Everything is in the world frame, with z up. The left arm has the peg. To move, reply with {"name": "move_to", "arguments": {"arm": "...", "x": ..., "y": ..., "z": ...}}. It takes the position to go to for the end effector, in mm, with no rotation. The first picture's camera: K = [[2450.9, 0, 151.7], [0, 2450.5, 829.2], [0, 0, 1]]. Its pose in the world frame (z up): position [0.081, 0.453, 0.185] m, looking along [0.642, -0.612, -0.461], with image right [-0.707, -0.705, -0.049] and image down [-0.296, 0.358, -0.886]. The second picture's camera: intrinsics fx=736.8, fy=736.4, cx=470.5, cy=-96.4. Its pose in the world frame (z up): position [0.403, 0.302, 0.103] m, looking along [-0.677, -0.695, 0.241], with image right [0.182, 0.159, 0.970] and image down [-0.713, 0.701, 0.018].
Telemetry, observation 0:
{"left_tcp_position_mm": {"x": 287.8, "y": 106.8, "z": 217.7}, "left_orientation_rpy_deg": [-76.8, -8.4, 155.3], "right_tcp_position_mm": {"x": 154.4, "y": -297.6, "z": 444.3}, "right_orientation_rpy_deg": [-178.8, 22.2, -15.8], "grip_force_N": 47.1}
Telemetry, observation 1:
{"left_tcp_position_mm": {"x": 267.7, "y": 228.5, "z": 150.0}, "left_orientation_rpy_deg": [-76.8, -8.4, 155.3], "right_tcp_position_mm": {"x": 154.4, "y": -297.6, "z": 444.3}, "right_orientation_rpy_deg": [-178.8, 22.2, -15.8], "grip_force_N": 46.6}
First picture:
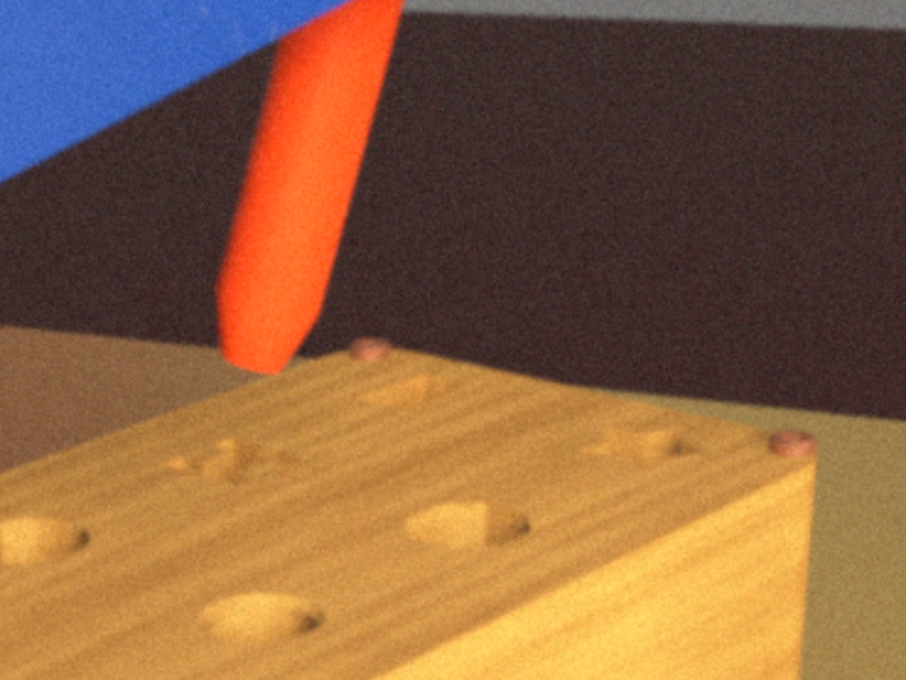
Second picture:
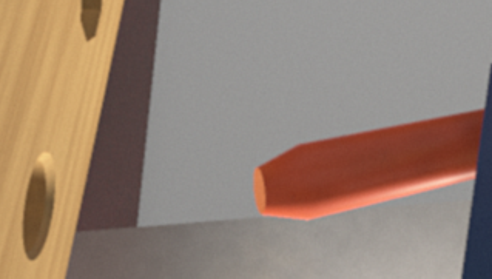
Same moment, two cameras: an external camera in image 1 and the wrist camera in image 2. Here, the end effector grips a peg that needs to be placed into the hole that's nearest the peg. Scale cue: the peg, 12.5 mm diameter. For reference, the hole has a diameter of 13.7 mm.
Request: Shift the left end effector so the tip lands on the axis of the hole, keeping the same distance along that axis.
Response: {"name": "move_to", "arguments": {"arm": "left", "x": 267.5, "y": 228.2, "z": 150.0}}
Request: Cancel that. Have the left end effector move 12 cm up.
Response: {"name": "move_to", "arguments": {"arm": "left", "x": 267.7, "y": 228.5, "z": 270.0}}
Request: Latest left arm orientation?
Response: [-76.8, -8.4, 155.3]
